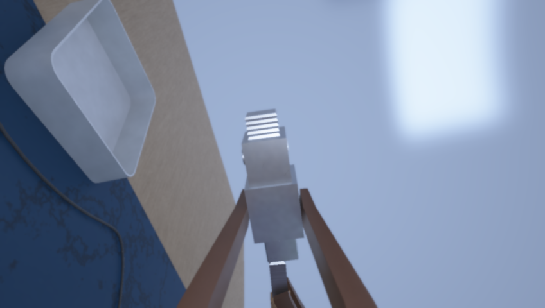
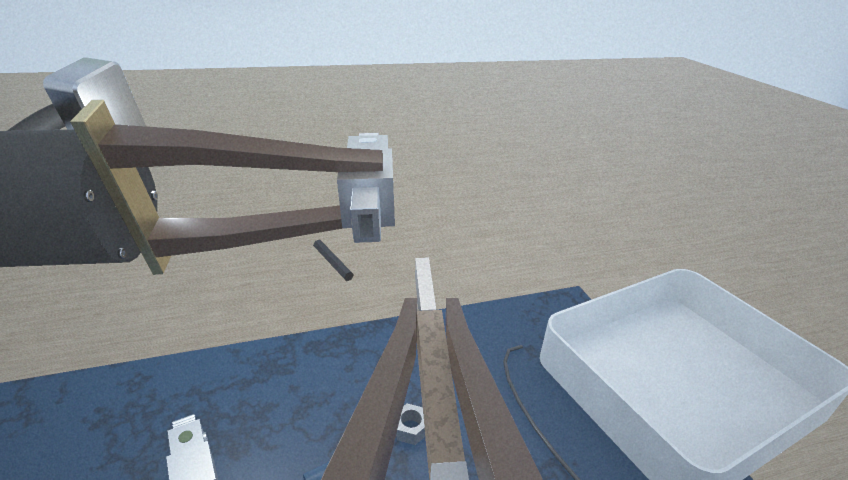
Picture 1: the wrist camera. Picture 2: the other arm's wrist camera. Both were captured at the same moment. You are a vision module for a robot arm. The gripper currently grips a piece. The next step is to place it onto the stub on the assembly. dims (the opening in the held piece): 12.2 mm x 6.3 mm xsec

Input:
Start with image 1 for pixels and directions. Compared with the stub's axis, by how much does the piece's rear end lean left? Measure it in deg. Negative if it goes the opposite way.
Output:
3
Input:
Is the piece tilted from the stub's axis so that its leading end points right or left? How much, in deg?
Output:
right, 3°
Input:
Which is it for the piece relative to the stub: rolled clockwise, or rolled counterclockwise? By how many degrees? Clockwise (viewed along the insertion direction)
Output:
clockwise, 1°
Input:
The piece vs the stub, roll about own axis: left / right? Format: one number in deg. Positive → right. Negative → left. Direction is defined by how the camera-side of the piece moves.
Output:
-1
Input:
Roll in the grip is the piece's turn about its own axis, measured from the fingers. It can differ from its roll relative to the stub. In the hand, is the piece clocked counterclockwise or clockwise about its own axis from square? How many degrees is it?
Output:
0°
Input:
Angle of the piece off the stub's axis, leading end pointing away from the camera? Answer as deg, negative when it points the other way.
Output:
-1
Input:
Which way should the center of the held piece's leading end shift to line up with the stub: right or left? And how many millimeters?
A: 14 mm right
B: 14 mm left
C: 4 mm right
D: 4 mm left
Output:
D
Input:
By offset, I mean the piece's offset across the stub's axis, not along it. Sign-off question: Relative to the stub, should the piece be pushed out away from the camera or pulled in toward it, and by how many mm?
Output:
Out away from the camera, 23 mm
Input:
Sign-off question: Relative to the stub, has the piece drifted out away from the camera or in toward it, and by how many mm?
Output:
In toward the camera, 23 mm
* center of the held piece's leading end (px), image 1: (283, 254)
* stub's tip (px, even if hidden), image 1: (277, 260)
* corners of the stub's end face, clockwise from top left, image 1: (270, 259), (283, 258), (283, 261), (270, 262)
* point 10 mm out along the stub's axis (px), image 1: (276, 248)
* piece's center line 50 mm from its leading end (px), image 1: (271, 177)
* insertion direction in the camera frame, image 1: [0.08, 0.93, 0.35]
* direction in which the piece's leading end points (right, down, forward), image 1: [0.14, 0.93, 0.34]
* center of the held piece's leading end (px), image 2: (365, 226)
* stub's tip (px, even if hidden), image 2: (421, 266)
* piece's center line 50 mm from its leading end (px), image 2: (368, 173)
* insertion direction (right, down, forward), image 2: [0.08, 0.62, -0.78]
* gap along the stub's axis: 23 mm
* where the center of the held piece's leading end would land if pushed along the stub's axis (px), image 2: (365, 260)
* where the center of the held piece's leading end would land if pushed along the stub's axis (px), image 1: (285, 284)
